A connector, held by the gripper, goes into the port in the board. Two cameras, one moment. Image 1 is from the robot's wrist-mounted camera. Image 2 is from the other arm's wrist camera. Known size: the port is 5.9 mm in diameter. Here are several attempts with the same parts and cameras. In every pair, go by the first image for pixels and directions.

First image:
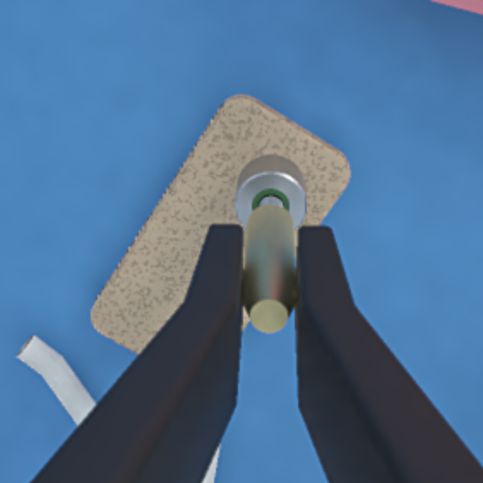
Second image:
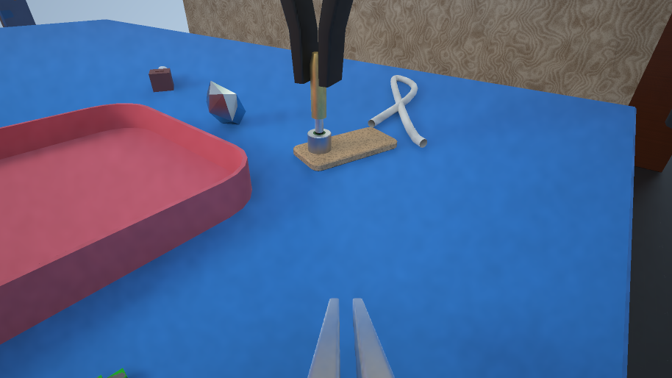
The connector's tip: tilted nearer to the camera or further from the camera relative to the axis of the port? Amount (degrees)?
0°
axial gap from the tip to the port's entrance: 0.1 mm

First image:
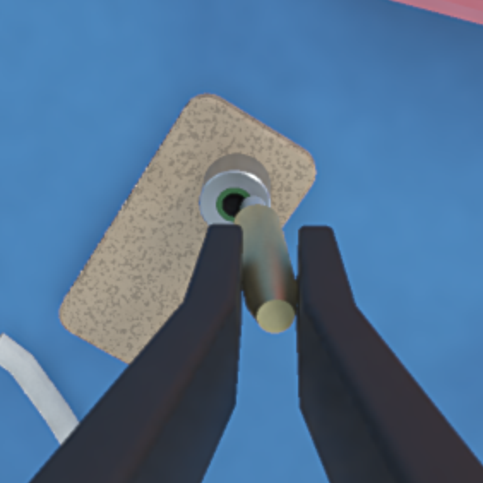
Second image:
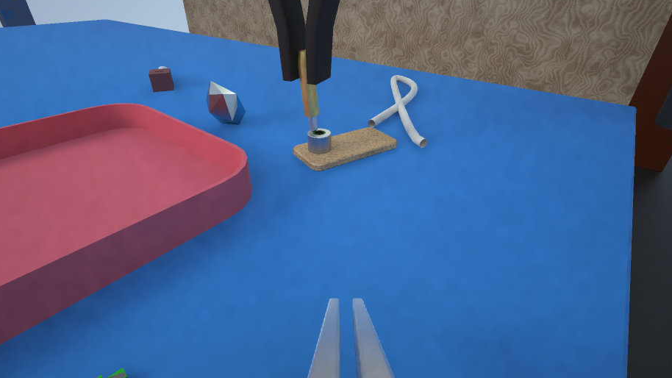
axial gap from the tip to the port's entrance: 0.9 mm

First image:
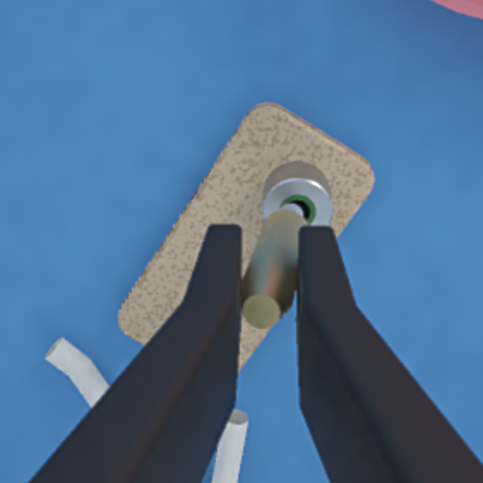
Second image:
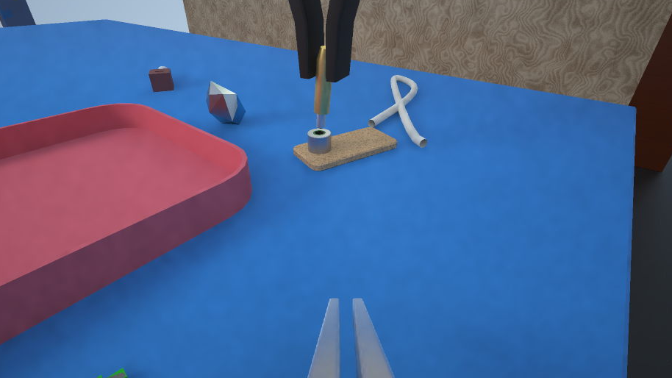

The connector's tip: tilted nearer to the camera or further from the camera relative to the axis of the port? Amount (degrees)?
further, 3°
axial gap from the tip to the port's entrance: 4.6 mm

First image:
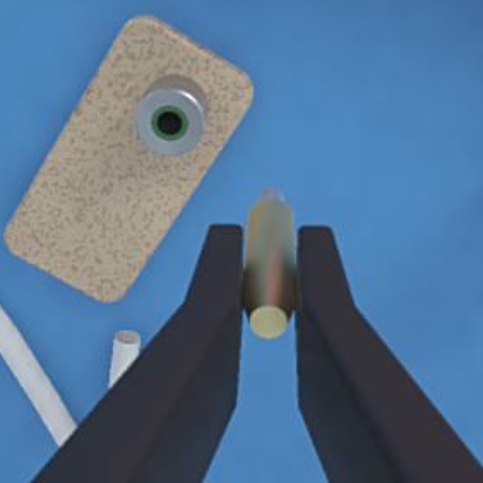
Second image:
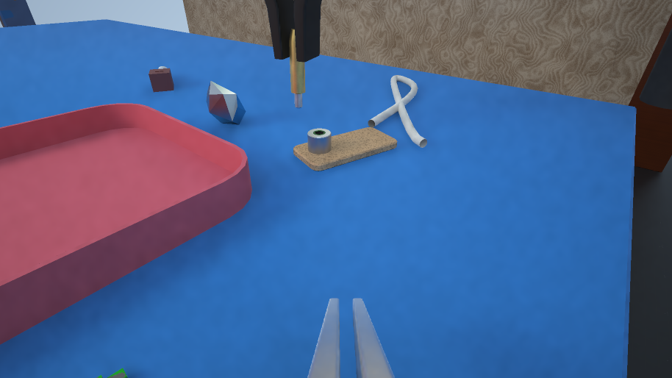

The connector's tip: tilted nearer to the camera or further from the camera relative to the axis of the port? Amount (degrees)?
nearer, 2°
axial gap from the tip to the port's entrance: 9.6 mm

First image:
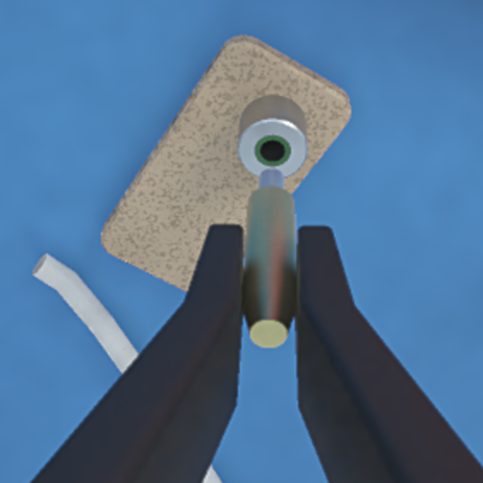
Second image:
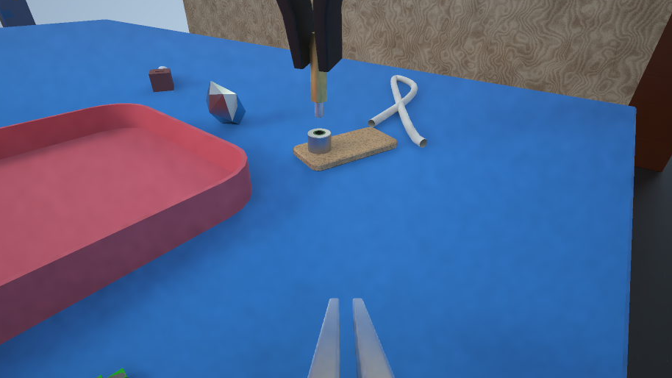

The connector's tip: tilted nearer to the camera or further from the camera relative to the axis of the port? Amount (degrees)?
0°
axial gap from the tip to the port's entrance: 11.0 mm
